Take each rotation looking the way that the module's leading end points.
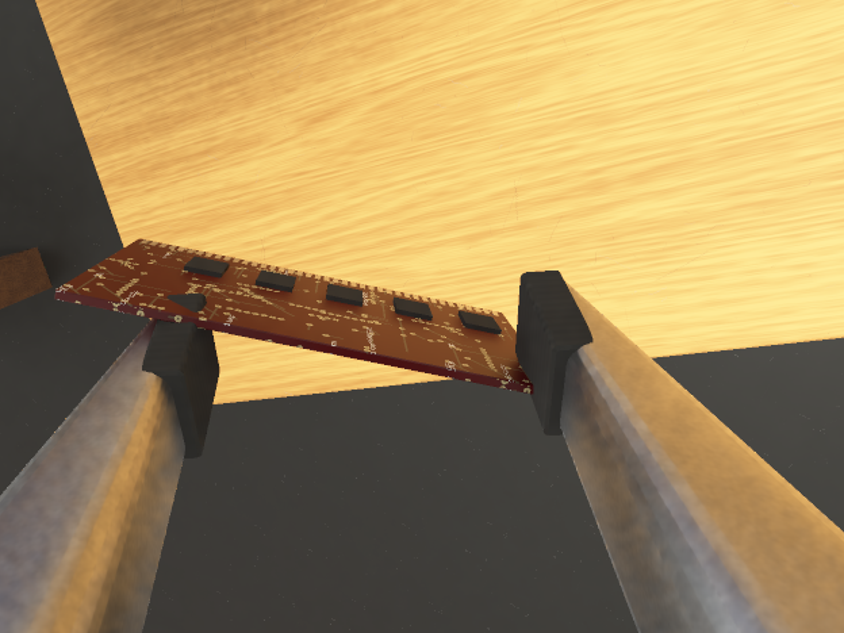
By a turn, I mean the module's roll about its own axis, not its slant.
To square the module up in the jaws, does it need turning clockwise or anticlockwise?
Anticlockwise
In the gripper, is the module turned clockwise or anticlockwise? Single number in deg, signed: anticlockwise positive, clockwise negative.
-16
